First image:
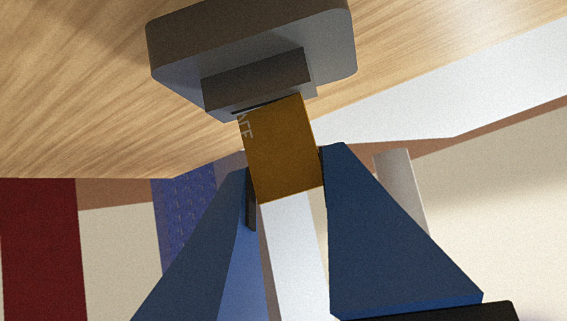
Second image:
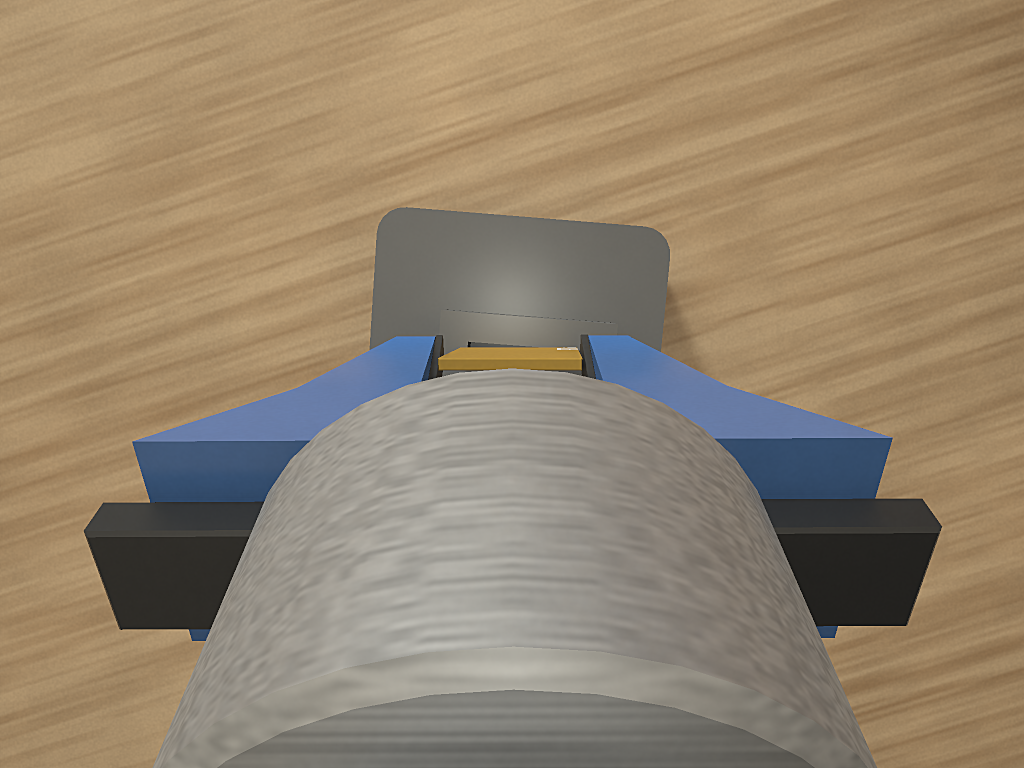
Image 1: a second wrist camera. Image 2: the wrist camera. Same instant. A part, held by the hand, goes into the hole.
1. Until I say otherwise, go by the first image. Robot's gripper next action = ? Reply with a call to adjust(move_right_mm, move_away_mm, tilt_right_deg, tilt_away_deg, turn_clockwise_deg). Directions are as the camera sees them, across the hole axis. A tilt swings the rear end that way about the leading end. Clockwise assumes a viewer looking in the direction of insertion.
adjust(-1.6, 0.4, -3, 1, 5)
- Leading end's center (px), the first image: (268, 105)
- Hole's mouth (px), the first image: (263, 104)
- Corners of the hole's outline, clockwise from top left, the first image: (229, 112), (296, 93), (298, 95), (232, 114)
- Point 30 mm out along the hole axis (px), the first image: (280, 189)
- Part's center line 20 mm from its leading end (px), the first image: (282, 160)
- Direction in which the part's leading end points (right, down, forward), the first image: [-0.25, -0.95, 0.21]
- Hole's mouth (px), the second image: (526, 352)
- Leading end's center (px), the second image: (518, 352)
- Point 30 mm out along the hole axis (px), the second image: (529, 363)
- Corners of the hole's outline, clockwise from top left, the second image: (467, 341), (586, 351), (585, 363), (467, 354)
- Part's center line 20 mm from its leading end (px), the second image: (513, 359)
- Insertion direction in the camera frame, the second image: [0.00, -0.10, 1.00]
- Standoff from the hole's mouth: 0.8 mm
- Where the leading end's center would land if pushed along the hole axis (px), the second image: (518, 352)
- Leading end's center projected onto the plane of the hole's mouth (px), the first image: (268, 102)
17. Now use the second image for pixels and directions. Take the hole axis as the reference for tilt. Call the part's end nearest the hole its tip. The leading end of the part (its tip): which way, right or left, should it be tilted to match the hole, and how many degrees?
Left, 3°
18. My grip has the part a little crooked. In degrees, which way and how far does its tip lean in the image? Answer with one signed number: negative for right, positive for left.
-3°
